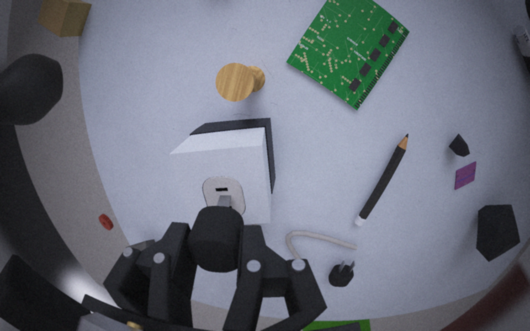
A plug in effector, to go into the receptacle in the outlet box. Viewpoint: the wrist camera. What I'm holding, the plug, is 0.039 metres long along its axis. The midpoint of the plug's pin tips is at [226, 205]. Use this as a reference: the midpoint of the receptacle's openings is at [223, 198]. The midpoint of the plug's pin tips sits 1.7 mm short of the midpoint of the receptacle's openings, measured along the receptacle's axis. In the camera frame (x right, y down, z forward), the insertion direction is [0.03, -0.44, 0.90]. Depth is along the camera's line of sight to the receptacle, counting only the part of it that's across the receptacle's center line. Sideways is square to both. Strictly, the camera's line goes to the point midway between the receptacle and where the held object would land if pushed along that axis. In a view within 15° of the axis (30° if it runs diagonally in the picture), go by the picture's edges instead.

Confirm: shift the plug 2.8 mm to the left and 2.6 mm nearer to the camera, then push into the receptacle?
No. Tilt the plug's tail end 3° further from the camera, pivoting on its tip. Twist it 5° anticlockwise, as seen from its tail end. Then make that move, and push it straight in.
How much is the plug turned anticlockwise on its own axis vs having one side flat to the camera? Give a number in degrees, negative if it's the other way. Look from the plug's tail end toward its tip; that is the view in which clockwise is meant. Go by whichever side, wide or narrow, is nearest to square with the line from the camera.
18
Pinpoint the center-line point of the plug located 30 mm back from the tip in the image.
[217, 242]
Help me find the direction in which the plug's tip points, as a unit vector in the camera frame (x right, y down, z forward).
[-0.01, -0.40, 0.92]
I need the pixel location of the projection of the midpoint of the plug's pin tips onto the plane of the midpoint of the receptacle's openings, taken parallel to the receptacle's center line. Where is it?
[227, 203]
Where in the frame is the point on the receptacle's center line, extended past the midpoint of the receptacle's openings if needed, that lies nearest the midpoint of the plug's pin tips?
[223, 200]
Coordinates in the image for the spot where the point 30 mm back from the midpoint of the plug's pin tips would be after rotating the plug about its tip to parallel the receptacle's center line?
[214, 244]
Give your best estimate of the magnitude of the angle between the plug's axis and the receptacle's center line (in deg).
4°
